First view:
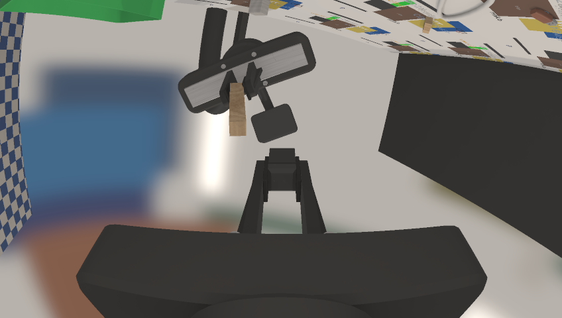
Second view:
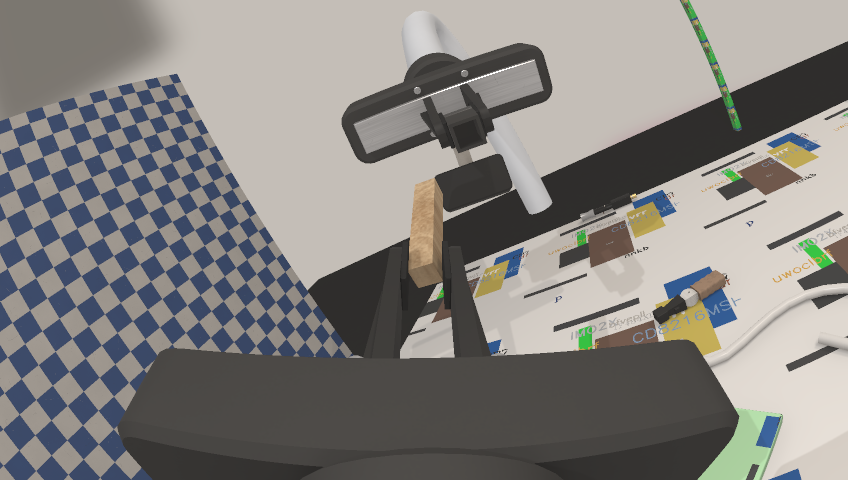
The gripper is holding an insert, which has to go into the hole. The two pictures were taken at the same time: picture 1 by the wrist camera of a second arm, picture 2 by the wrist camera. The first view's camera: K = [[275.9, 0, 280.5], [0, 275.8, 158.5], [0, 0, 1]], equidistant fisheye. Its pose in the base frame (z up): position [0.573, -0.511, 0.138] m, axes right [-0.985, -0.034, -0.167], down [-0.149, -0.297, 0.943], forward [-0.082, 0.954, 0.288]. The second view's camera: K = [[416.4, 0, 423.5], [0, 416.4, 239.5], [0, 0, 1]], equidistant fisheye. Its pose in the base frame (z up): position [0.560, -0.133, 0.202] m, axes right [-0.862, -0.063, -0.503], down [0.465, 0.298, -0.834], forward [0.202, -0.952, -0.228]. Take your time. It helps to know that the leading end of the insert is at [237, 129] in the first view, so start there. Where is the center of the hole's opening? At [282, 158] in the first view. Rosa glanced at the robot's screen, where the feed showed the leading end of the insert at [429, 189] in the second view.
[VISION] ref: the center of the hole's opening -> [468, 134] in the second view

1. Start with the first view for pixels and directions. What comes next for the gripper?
Swing the insert's tail end 10° right and 7° away from the camera, pivoting on its tip. Roll it 4° clockwise, as seen from its tail end. Move the insert 30.9 mm right and 13.6 mm away from the camera. Then slide it straight in.
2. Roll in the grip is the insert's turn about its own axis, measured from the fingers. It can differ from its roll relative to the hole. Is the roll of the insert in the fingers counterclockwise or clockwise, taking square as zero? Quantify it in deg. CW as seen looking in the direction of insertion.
Counterclockwise, 23°
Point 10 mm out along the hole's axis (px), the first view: [282, 151]
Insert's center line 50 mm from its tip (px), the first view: [236, 94]
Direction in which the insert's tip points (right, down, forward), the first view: [0.15, 0.63, -0.76]
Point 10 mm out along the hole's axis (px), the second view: [471, 139]
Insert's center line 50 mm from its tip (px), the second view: [426, 256]
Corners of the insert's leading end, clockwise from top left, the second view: [414, 184], [434, 177], [442, 194], [423, 200]
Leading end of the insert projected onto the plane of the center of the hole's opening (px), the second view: [428, 185]
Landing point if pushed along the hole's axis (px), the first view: [236, 132]
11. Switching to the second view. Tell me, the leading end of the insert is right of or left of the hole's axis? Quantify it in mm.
Left, 27.8 mm
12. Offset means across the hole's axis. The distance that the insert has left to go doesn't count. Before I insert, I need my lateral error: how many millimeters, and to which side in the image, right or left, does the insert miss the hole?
27.8 mm, left
